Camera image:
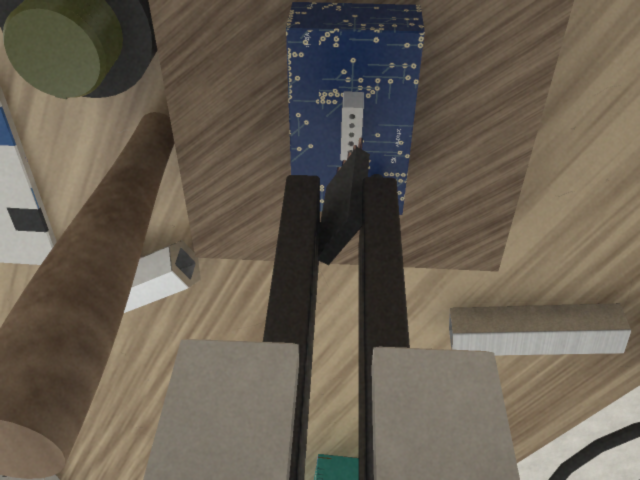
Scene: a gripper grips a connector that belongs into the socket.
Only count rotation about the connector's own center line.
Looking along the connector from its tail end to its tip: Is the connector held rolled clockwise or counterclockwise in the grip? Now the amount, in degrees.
29° clockwise
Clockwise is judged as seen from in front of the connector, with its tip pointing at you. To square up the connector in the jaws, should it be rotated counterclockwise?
No
